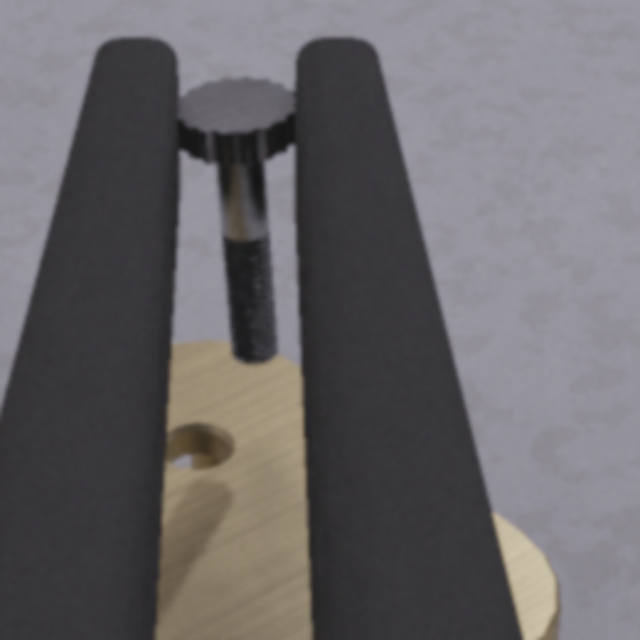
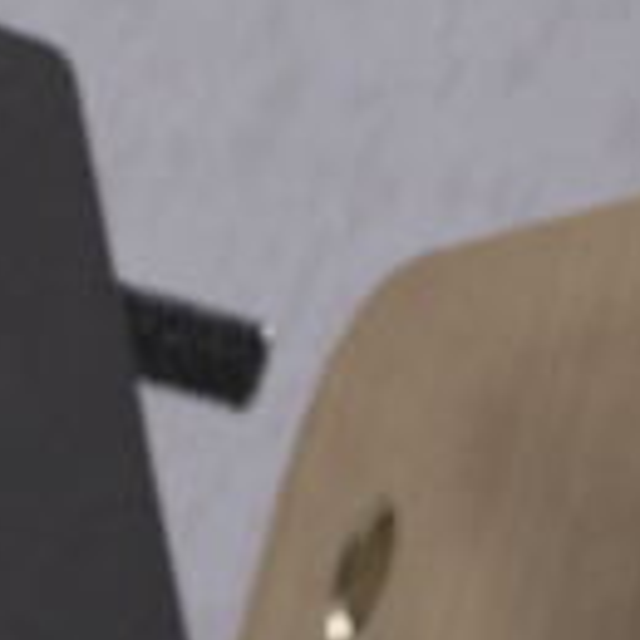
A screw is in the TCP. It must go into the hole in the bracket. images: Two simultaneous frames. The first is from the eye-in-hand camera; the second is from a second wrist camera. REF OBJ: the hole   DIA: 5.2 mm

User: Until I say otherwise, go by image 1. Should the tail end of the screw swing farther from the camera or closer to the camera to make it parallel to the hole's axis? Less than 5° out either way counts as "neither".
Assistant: neither
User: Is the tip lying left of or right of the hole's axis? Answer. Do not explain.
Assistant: right
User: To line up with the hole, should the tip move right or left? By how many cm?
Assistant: 0.47 cm left
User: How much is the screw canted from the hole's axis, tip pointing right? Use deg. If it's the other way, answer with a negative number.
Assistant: 4
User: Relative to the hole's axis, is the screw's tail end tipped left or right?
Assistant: left
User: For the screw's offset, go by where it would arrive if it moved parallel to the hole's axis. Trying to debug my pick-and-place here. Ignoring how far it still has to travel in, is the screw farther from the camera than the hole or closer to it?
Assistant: Farther
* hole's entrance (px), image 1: [197, 446]
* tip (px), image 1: [254, 353]
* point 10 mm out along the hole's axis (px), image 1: [196, 342]
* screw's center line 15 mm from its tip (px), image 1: [242, 191]
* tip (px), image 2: [257, 369]
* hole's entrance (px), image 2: [362, 569]
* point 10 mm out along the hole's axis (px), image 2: [126, 489]
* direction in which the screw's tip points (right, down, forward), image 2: [0.95, 0.29, 0.10]
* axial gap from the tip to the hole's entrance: 0.61 cm
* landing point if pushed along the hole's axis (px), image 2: [399, 418]
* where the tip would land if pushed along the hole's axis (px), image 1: [254, 414]
